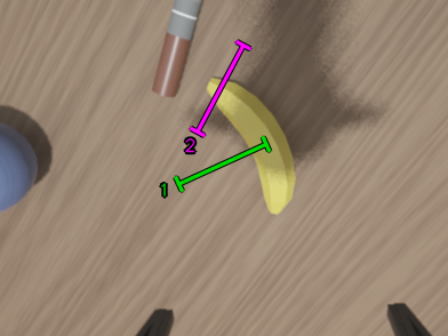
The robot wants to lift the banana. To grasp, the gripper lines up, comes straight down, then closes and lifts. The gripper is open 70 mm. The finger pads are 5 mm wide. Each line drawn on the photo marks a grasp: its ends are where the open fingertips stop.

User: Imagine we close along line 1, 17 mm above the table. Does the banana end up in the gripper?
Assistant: No
